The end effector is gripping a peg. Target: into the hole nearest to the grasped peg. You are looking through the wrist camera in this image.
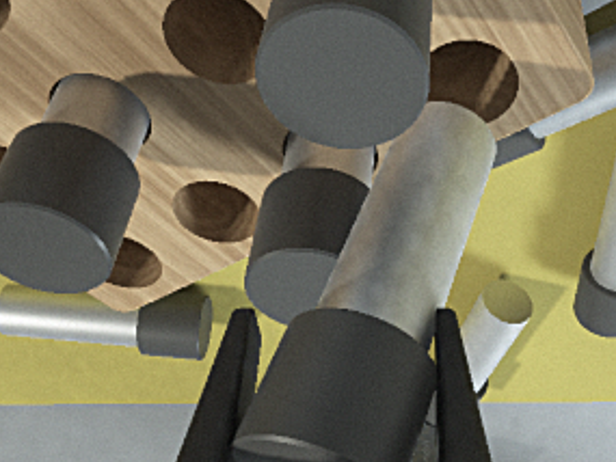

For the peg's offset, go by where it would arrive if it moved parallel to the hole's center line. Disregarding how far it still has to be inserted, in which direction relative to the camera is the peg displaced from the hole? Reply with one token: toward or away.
away
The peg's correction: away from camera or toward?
Toward the camera.
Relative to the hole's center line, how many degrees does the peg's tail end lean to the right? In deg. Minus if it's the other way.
-14
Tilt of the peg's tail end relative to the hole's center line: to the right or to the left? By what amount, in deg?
Left, 14 degrees
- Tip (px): (446, 142)
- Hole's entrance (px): (466, 85)
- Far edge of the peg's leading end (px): (447, 178)
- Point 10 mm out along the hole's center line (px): (466, 120)
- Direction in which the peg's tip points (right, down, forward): [0.28, -0.77, 0.57]
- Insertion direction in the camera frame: [0.04, -0.79, 0.62]
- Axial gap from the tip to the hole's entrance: 0.0135 m
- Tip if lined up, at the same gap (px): (466, 133)
